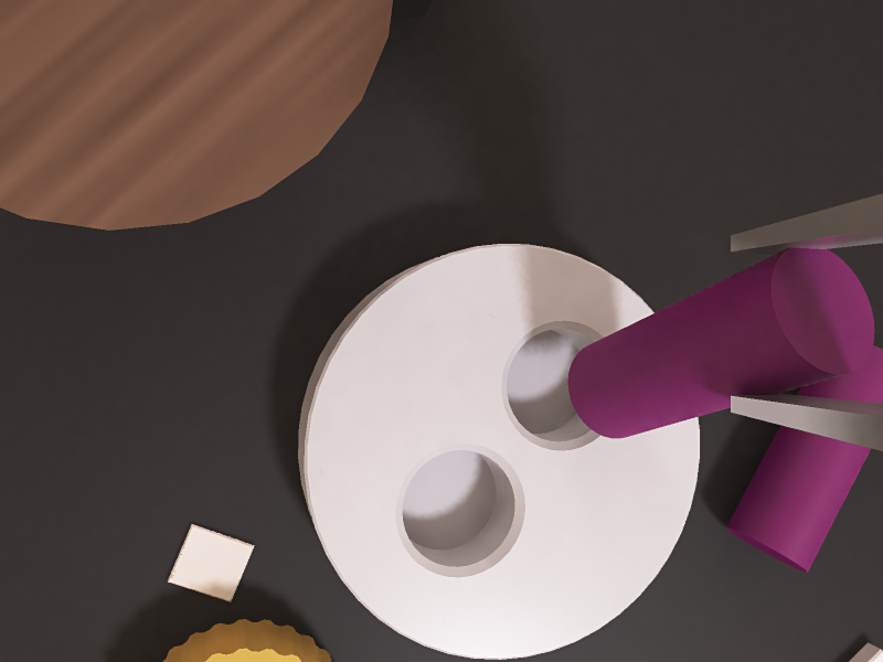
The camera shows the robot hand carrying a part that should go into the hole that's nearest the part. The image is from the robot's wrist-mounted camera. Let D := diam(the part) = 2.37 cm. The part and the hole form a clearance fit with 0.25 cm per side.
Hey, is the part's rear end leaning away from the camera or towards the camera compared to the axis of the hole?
Away
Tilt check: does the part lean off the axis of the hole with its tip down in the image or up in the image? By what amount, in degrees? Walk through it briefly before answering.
Tip at (610, 389)
50 mm back along its center line: (765, 330)
If it were straight, that would be at (731, 411)
The difference has a component of 87.2 px up in the image
At about 5.45 px/mm, that's 87.2 / 5.45 = 16.0 mm
Its rear end leans asin(16.0 / 50) = 19° that way, so its tip points down in the image
Answer: 19° down
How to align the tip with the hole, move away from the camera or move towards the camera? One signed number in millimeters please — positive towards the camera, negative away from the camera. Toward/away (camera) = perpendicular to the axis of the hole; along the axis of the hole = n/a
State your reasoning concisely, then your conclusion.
Tip at (610, 389), hole at (563, 385)
Gap along the axis ≈ 11.6 mm
Pushed straight in, it lands at (590, 386)
Its miss has a component of 26.4 px away from the camera
Scale that way ≈ 3.69 px/mm
Offset = 26.4 / 3.69 = 7.2 mm
Answer: 7.2
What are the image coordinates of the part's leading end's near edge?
(568, 379)
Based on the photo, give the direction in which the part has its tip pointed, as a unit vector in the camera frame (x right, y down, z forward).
[-0.40, 0.29, 0.87]
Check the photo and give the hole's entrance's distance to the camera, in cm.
20.8 cm
